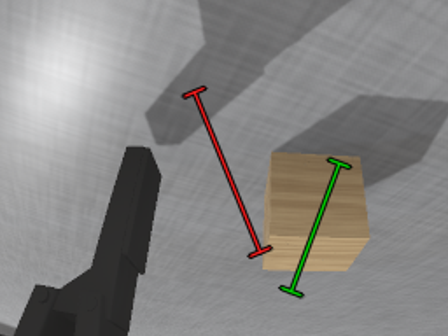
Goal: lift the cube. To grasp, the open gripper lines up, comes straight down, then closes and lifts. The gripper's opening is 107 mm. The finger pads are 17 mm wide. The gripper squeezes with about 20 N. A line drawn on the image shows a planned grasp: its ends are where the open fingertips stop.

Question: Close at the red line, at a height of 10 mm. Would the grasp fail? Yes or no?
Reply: Yes
